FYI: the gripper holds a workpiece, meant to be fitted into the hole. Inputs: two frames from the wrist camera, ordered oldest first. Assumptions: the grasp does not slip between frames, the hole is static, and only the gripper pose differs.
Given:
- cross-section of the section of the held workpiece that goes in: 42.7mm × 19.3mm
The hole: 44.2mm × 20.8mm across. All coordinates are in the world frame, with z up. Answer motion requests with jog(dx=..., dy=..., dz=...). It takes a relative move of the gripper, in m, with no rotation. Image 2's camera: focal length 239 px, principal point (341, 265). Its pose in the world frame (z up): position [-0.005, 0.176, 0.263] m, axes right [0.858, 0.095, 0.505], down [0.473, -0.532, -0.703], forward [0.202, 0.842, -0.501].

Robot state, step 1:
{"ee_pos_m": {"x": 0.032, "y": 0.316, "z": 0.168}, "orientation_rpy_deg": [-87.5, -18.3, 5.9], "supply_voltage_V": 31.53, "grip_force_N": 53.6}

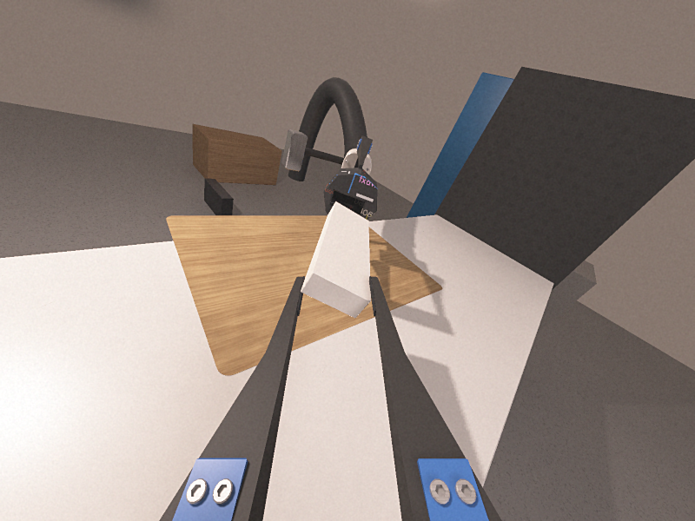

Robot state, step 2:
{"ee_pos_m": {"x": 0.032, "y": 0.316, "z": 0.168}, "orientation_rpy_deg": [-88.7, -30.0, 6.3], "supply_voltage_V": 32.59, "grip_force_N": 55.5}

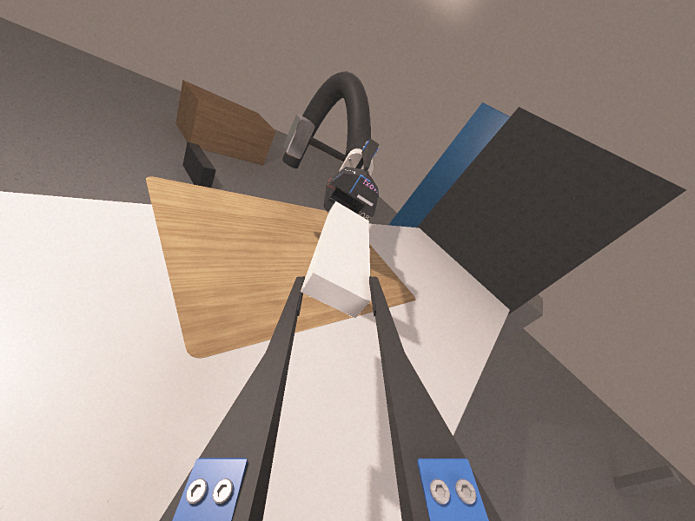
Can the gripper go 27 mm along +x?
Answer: jog(dx=0.027, dy=0.000, dz=0.000)
